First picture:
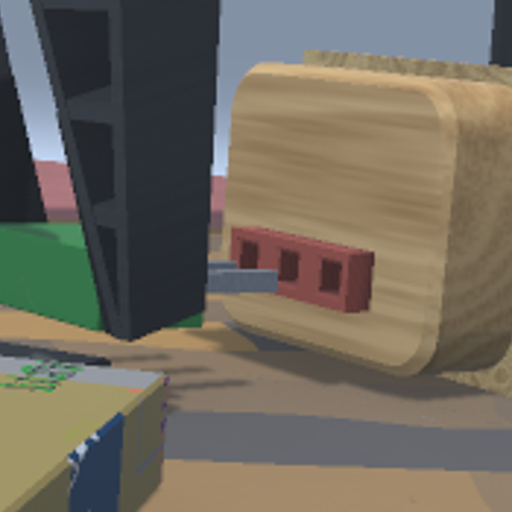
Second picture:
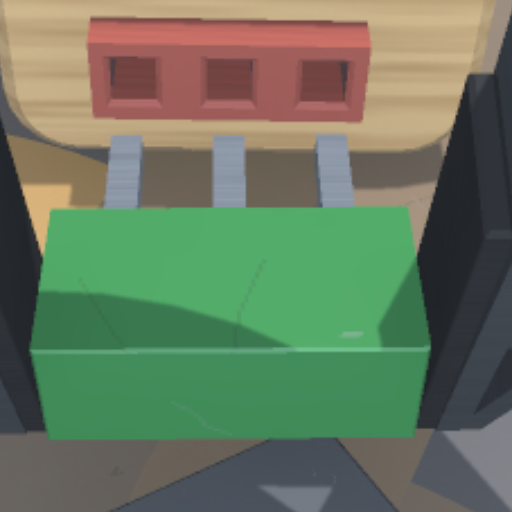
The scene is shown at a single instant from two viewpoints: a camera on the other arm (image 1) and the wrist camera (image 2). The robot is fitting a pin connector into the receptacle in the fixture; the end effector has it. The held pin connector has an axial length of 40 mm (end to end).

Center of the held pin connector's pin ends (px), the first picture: x=230, y=271
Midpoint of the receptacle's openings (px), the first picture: x=286, y=268
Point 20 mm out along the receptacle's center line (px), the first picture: x=197, y=270
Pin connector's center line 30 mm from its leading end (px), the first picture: x=87, y=274
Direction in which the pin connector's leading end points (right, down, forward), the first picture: [0.77, -0.06, 0.64]
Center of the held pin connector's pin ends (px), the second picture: x=229, y=147
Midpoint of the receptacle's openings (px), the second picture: x=228, y=84
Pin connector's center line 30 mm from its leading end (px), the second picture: x=230, y=326
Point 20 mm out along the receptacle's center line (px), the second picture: x=229, y=183
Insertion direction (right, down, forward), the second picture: [-0.01, -0.77, 0.64]
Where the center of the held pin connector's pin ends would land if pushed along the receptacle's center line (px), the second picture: x=228, y=86
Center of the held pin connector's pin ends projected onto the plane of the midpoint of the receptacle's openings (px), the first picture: x=285, y=270

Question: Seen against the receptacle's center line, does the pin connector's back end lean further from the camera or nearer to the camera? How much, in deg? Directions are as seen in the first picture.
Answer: 0°
